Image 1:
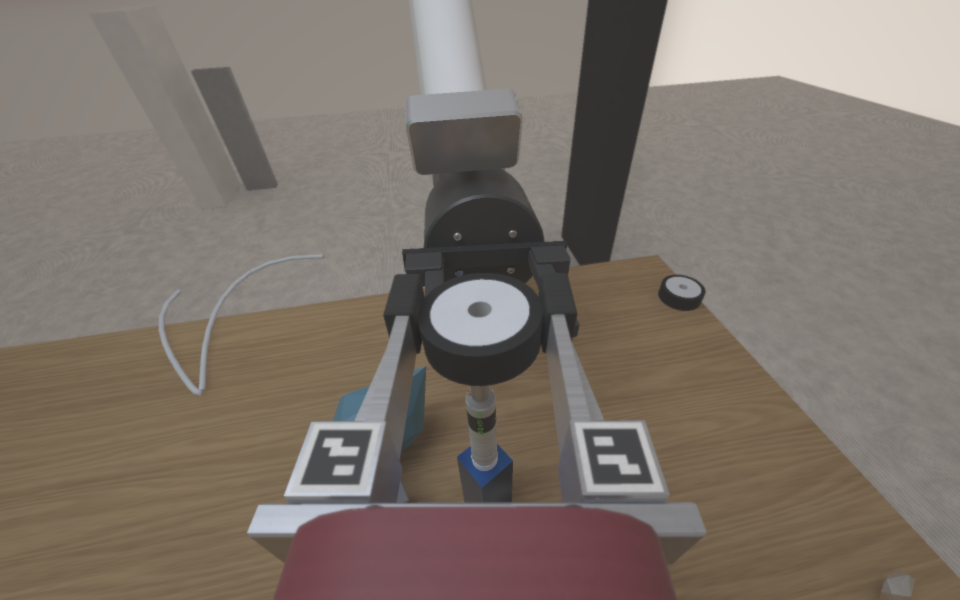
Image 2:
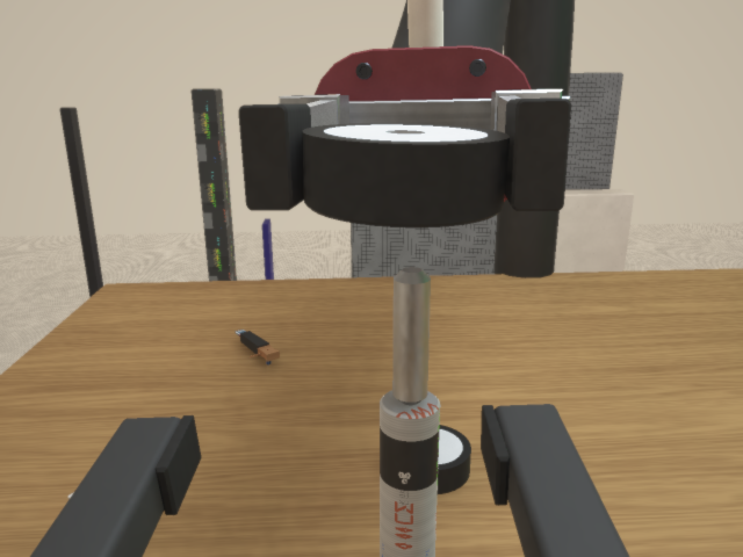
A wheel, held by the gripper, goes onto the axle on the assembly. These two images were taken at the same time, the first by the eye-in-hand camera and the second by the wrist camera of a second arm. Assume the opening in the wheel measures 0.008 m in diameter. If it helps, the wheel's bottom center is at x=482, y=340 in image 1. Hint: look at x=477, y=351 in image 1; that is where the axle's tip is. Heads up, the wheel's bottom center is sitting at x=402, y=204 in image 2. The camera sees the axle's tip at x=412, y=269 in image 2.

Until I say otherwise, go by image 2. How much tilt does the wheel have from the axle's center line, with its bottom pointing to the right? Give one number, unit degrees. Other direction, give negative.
-1.4
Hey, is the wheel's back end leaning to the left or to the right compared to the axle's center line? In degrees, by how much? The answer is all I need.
1.4° right
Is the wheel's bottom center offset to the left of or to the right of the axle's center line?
Left
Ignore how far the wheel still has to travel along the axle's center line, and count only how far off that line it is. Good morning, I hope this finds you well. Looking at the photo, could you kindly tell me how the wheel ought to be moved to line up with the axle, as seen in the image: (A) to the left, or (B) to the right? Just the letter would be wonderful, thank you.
B
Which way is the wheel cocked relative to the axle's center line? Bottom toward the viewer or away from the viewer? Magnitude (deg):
1.6° away
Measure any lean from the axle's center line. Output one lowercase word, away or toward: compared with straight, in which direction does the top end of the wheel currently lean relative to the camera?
toward
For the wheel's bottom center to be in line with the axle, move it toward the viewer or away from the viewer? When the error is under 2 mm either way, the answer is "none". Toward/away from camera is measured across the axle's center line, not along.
Toward
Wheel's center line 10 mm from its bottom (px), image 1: x=480, y=319
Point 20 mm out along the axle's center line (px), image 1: x=474, y=314
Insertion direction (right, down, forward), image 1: [0.03, 0.75, 0.66]
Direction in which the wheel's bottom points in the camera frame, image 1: [0.06, 0.77, 0.64]
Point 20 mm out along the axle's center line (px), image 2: x=413, y=171
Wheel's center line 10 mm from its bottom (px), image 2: x=404, y=155
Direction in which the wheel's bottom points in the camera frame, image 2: [-0.02, 0.94, 0.33]
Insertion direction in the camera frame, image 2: [0.00, 0.95, 0.31]
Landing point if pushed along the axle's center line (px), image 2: x=402, y=261
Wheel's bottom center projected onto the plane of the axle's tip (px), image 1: x=483, y=363
